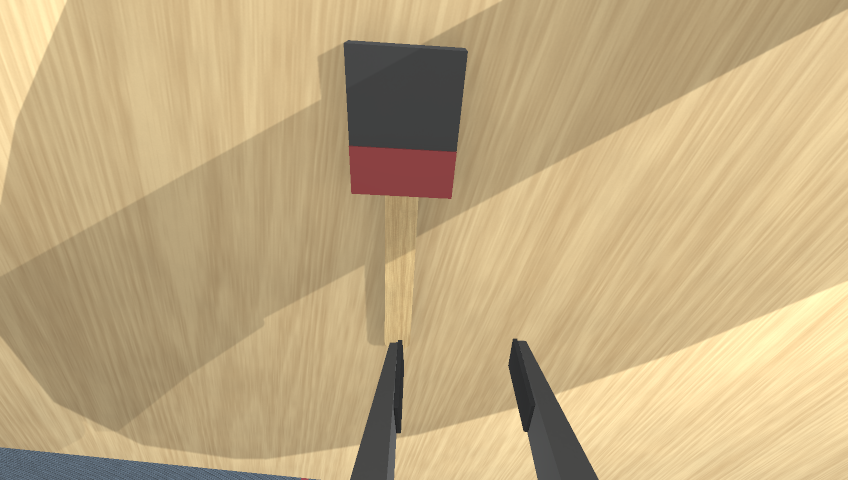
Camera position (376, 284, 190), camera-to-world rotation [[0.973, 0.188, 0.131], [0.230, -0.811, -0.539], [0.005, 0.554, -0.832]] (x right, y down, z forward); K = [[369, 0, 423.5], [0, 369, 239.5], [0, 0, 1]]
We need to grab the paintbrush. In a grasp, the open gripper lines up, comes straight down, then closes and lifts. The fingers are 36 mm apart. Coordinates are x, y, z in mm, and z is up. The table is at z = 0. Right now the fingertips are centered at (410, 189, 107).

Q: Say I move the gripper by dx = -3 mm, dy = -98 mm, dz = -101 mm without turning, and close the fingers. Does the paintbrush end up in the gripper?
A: Yes

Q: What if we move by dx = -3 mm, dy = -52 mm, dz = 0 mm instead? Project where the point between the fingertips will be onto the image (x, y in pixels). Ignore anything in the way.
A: (415, 433)

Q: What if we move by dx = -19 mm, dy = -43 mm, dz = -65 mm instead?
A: (391, 302)

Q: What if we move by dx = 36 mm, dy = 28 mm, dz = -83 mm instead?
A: (528, 192)
